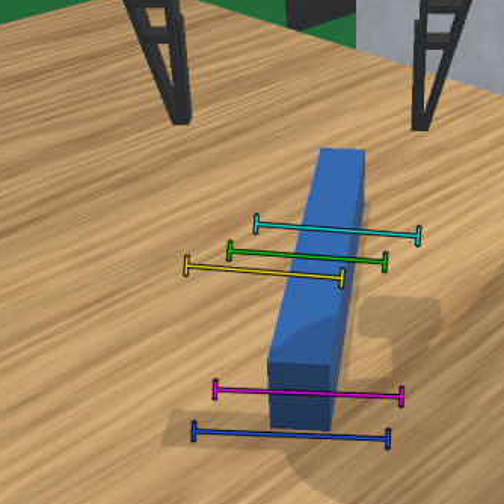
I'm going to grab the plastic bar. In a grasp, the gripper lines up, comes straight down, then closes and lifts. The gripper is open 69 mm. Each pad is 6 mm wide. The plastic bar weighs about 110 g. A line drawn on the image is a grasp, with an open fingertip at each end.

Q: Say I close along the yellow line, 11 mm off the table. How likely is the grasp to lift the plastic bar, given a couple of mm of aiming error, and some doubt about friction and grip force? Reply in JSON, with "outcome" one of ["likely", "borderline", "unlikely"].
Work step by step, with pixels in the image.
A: Open fingertips: (186, 265) and (341, 278)
Way in: a finger hits the plastic bar at (345, 238).
Answer: {"outcome": "unlikely"}
